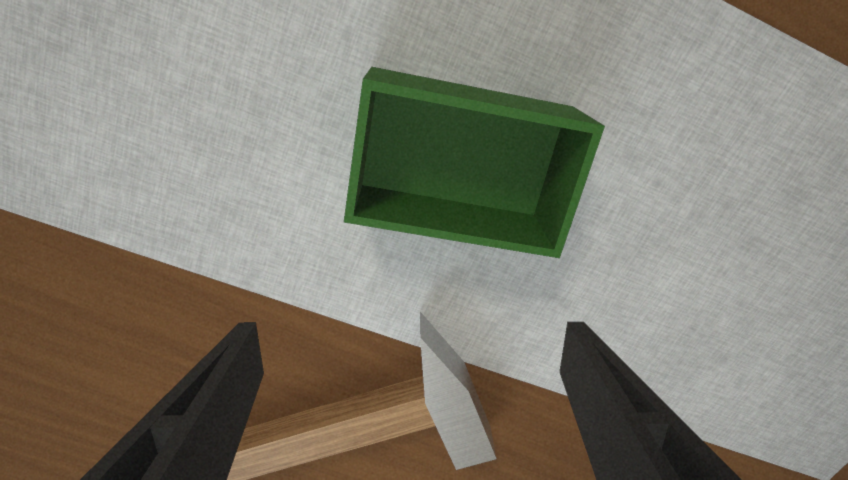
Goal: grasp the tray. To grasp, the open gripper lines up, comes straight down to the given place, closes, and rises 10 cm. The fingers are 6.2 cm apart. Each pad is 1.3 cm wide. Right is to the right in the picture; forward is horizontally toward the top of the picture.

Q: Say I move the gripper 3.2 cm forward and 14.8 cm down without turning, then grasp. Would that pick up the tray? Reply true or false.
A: false
